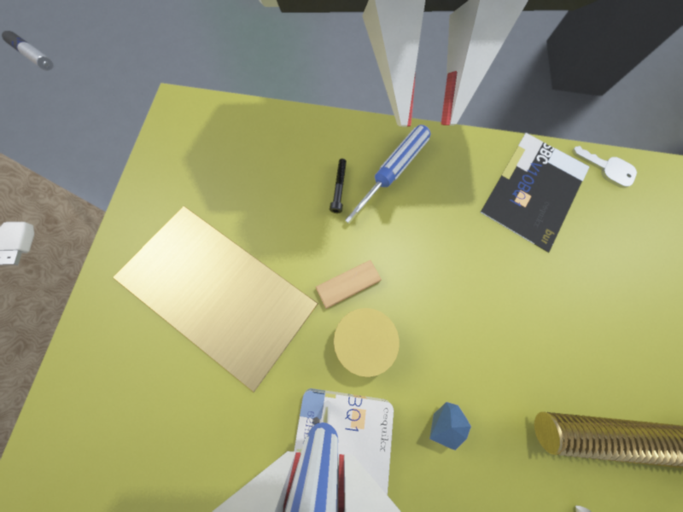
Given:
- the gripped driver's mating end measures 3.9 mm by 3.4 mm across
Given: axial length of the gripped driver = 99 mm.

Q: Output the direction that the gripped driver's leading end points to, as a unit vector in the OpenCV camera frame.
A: [0.01, 0.19, 0.98]

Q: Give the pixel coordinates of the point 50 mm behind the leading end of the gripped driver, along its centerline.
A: (321, 450)

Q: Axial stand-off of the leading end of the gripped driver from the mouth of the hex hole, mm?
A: Can't tell exactly when looking along the axis: roughly 0 to 4 mm. A side view would help.

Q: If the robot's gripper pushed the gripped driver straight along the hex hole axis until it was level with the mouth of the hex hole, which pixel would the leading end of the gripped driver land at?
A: (327, 403)

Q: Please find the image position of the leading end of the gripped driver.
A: (327, 403)

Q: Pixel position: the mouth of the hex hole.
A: (315, 421)

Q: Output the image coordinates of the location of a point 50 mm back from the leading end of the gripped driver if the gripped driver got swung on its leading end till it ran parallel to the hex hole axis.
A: (327, 434)

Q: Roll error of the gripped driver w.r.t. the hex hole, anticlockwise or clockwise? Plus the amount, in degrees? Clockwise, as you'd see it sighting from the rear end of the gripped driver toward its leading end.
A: Hard to tell from this view: probably between 4° clockwise and 29° anticlockwise. I'd look again from closer, or from another side.

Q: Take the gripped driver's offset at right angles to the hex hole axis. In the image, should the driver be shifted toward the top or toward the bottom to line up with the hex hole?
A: Toward the bottom

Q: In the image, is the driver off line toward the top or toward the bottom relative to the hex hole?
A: Toward the top

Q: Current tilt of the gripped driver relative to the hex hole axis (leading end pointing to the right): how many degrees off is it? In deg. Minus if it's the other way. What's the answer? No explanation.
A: 3

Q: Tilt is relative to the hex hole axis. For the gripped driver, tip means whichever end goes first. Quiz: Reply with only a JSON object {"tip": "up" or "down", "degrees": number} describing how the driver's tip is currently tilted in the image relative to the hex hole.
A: {"tip": "up", "degrees": 6}

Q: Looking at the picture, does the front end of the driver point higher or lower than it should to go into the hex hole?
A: higher
